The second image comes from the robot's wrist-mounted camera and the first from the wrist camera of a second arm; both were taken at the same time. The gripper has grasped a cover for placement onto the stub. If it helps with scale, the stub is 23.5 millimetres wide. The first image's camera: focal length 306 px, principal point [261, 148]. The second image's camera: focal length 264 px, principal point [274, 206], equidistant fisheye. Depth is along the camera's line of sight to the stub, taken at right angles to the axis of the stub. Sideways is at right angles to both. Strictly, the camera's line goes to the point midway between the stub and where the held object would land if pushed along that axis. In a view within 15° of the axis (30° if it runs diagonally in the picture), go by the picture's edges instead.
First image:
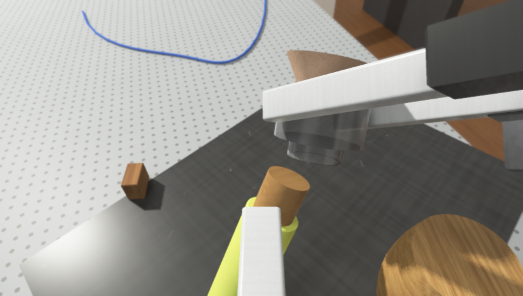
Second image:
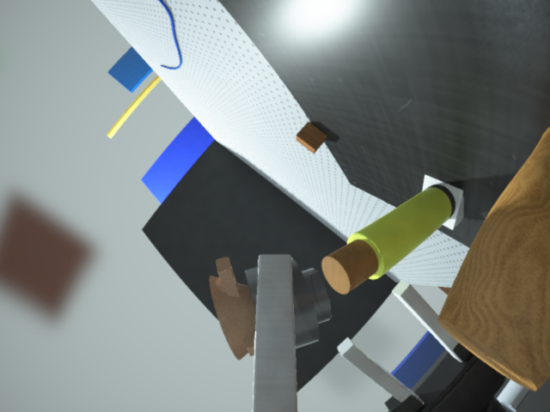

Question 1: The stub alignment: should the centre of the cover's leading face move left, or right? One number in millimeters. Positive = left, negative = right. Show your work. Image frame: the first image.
Leading end at [314, 158], stub at [289, 177]
Gap along the axis ≈ 15.7 mm
Pushed straight on, it lands at [301, 184]
Its miss has a component of 13.9 px right
Scale that way ≈ 1.93 px/mm
Offset = 13.9 / 1.93 = 7.2 mm
So: +7.2
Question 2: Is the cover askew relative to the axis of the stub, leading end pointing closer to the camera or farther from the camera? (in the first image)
Closer
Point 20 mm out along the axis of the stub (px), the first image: [304, 144]
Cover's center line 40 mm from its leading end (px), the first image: [328, 77]
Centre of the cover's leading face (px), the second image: [320, 294]
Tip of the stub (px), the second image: [335, 275]
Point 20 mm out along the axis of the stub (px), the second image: [305, 293]
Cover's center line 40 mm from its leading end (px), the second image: [242, 317]
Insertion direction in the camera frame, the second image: [0.85, -0.35, 0.40]
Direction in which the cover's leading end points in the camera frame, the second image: [0.96, -0.24, 0.16]
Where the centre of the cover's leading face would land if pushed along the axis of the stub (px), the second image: [343, 279]
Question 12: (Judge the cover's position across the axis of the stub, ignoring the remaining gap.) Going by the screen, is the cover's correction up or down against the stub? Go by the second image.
The correction is up on the screen.
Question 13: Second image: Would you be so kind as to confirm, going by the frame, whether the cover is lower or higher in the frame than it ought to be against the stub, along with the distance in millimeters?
Lower, 4.1 mm
